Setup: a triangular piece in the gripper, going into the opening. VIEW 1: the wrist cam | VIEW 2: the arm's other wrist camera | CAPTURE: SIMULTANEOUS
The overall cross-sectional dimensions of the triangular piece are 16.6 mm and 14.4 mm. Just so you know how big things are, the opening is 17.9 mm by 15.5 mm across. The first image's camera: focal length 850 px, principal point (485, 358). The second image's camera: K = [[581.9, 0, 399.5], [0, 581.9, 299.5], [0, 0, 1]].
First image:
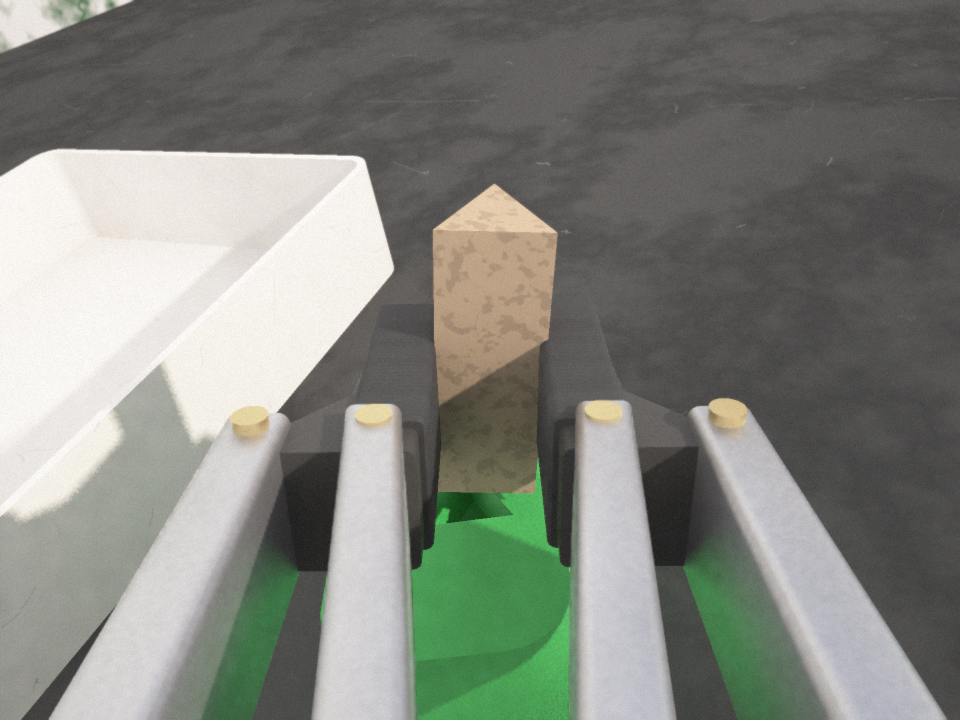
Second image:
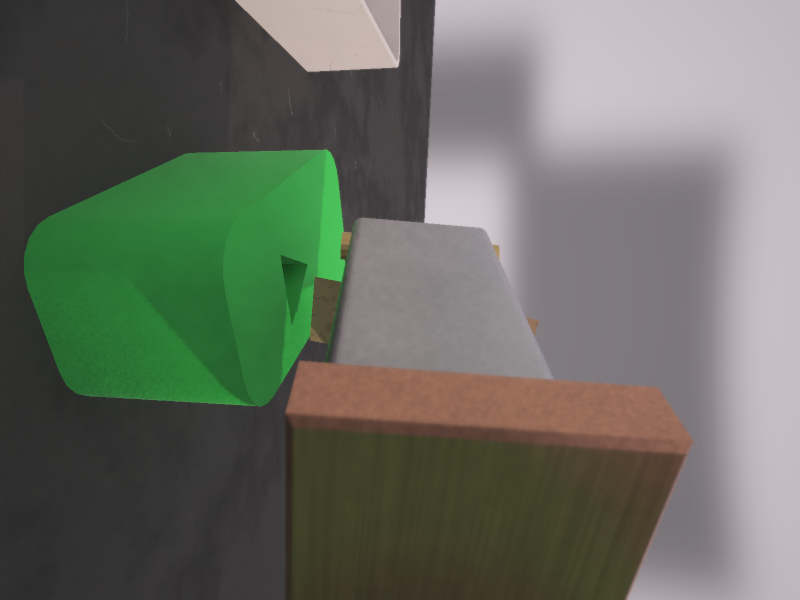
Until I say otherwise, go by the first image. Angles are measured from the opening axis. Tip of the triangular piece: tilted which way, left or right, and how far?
11.0° to the left
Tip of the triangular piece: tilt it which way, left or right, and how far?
11.0° to the right
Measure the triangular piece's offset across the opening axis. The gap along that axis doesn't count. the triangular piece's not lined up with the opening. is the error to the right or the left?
to the right
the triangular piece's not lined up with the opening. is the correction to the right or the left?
to the left
